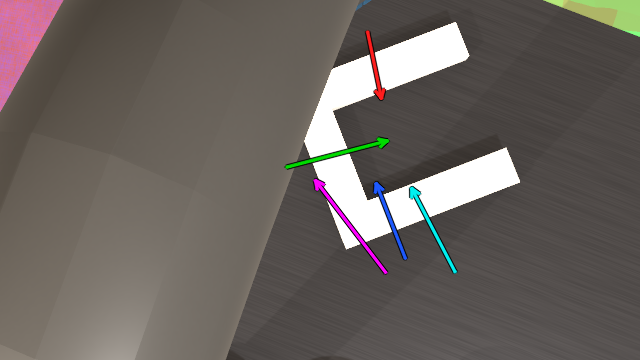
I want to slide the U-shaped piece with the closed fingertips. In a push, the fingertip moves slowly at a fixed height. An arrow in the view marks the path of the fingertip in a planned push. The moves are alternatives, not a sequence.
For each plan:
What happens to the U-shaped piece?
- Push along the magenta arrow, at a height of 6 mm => It slides, and turns clockwise by about 25° (seen from above).
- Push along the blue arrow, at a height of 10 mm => It slides, and turns clockwise by about 5° (seen from above).
